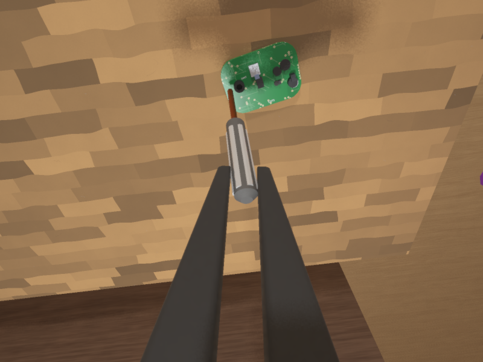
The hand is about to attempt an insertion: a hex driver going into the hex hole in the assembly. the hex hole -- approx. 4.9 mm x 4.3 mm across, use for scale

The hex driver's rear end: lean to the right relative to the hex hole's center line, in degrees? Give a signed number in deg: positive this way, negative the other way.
3
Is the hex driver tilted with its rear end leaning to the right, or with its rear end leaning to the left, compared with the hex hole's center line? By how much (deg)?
3 deg right
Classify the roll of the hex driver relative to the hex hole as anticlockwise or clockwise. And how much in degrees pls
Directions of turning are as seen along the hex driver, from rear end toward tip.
Hard to tell from this view: probably between 44 deg clockwise and 1 deg clockwise. A closer look or another angle would help.
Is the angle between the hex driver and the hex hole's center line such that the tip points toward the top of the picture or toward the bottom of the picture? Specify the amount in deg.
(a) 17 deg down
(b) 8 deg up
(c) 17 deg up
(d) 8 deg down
c
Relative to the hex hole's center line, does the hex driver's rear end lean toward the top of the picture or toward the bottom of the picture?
down
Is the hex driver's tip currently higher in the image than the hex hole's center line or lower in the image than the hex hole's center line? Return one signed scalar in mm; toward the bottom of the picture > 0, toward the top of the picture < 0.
1
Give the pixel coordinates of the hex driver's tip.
(230, 90)
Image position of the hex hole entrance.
(239, 87)
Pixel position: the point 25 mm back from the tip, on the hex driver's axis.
(233, 110)
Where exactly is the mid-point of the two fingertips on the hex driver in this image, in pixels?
(243, 170)
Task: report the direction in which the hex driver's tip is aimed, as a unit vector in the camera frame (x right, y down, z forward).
[-0.11, -0.77, 0.63]
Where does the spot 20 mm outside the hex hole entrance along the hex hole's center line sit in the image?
(240, 94)
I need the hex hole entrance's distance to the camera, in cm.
20.3 cm
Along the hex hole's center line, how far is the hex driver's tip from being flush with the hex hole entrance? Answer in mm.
Hard to tell when looking along the axis: probably 0 to 8 mm. A look from the side would help.
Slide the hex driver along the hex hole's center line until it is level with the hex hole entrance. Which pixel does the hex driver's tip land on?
(229, 89)
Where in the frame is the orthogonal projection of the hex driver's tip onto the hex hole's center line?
(239, 88)
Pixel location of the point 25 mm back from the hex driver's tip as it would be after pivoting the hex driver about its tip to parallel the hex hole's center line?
(230, 100)
